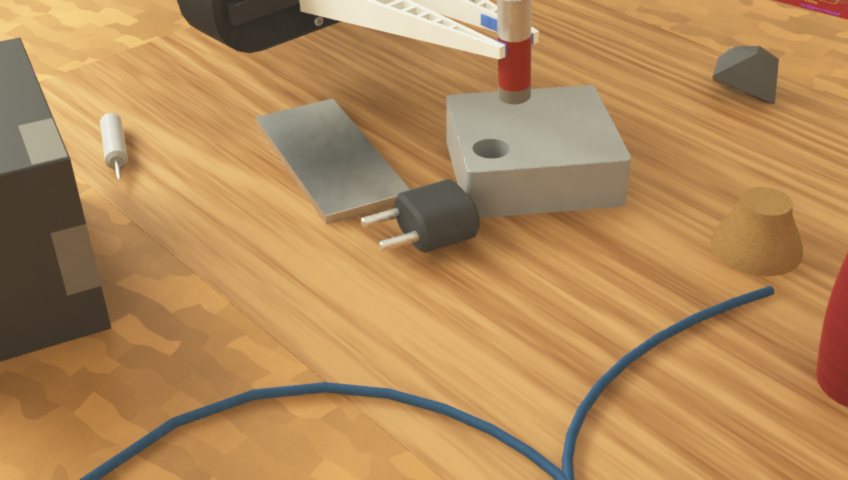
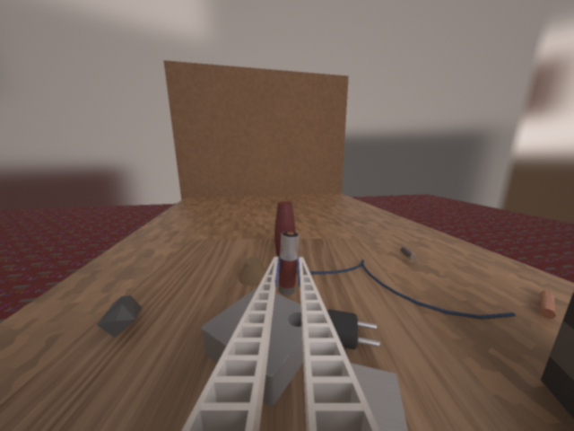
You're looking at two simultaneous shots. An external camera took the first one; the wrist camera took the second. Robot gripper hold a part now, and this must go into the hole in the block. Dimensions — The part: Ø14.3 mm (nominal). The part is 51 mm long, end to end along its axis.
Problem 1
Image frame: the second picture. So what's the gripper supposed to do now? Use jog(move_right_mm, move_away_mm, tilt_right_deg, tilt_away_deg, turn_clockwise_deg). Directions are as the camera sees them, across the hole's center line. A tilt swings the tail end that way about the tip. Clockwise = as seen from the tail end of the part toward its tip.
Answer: jog(9.5, -3.9, -4, 0, 0)
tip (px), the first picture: [514, 96]
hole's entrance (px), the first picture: [491, 148]
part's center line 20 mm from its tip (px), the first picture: [514, 56]
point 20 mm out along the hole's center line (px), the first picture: [492, 109]
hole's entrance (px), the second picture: [297, 319]
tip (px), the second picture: [286, 290]
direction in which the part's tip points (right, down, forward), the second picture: [-0.06, 0.97, 0.25]
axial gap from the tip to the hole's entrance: 24.8 mm
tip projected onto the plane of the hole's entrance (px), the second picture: [286, 315]
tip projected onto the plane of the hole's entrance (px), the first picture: [512, 144]

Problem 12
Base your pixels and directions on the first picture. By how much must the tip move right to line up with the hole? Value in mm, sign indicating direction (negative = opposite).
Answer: -9.5

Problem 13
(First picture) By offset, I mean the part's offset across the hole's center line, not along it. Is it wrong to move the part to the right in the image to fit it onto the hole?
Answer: Yes
